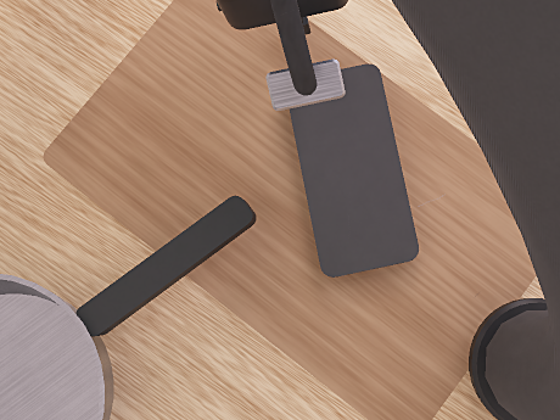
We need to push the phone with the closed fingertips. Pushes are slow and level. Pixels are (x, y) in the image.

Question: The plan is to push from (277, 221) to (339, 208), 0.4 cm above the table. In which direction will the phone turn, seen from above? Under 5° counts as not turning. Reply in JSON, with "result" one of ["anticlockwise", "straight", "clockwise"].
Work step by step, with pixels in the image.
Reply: In the image, it goes mostly right.
The center of mass is at (351, 168).
The push's line passes below the center of mass.
Pushing right, below the center of mass, turns it counterclockwise.
Answer: {"result": "anticlockwise"}
